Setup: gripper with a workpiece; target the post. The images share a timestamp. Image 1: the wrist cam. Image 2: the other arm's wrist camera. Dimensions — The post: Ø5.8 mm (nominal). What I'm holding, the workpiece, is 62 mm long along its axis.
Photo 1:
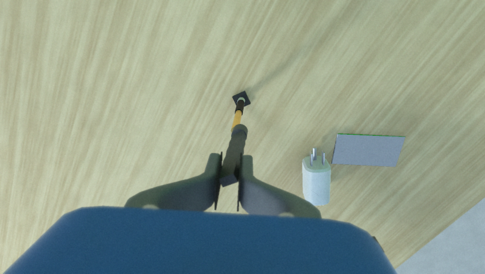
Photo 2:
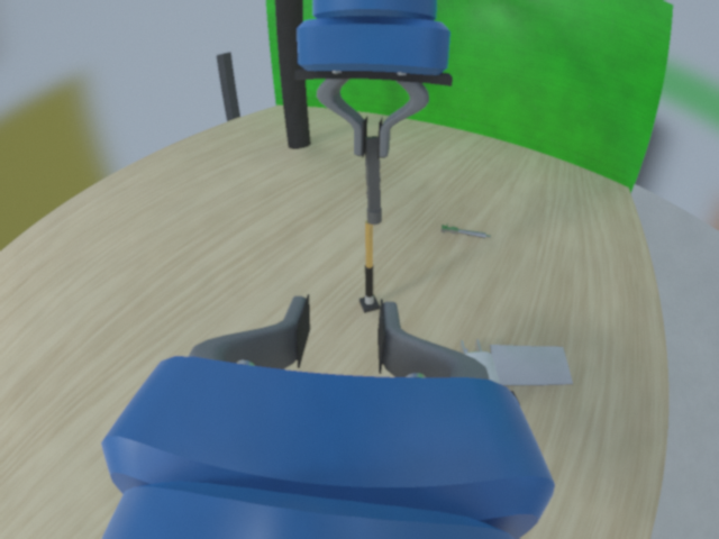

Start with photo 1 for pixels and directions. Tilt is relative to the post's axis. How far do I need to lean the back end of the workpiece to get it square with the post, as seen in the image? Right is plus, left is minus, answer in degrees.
2°

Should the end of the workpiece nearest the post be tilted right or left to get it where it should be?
left

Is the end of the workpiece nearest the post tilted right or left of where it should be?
right

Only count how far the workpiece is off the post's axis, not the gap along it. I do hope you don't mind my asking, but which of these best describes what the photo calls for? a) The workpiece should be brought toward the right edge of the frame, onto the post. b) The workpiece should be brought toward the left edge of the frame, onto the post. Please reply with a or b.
b

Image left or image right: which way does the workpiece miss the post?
Image right
